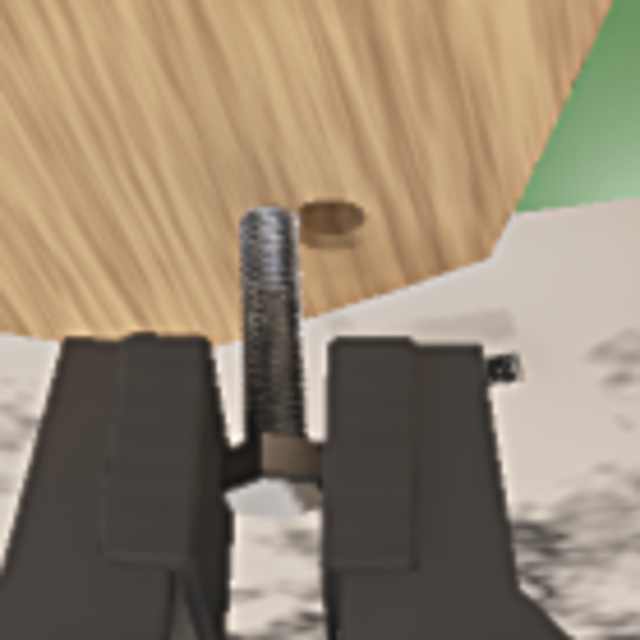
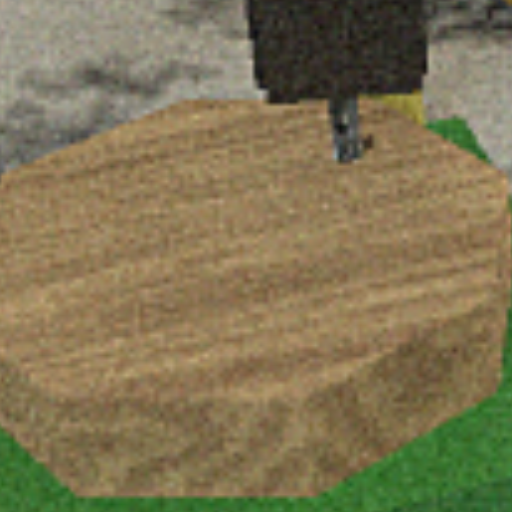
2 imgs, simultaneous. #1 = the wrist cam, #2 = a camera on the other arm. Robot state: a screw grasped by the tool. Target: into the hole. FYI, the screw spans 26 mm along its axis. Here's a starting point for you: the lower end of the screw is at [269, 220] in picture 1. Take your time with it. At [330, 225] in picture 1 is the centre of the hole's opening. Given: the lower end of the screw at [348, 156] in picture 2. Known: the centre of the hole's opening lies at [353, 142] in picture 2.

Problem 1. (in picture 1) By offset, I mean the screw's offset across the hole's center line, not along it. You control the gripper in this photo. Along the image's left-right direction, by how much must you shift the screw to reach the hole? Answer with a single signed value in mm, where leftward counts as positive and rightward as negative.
-5.0 mm
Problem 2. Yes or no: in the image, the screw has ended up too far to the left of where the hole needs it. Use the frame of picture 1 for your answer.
Yes
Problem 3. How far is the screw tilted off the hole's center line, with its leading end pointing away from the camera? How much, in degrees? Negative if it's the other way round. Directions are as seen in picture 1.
-1
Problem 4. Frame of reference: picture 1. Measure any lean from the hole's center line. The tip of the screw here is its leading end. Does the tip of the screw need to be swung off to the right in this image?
Yes.
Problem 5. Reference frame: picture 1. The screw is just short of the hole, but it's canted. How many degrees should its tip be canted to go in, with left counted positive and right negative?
-4°
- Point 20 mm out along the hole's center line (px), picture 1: [322, 436]
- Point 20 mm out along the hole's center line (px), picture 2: [341, 36]
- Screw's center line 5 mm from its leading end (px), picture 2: [345, 129]
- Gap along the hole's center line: 0.3 mm
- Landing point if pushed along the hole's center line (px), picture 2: [348, 158]
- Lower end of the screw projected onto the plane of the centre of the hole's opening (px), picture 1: [269, 217]
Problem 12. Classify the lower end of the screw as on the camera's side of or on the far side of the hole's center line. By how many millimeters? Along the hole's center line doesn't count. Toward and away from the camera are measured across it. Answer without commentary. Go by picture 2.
5.0 mm to the camera's side
